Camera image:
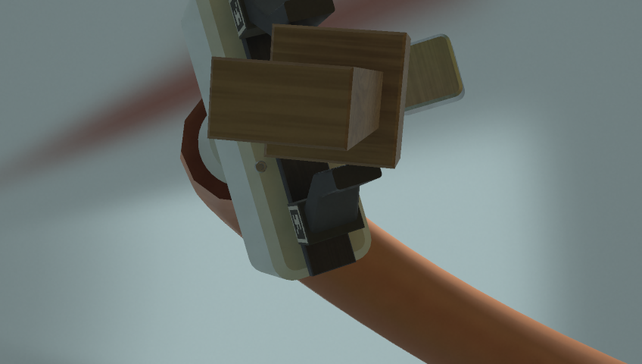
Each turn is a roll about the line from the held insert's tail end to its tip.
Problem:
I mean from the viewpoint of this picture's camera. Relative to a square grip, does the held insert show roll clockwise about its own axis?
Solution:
Yes
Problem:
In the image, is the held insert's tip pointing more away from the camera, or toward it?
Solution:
Toward
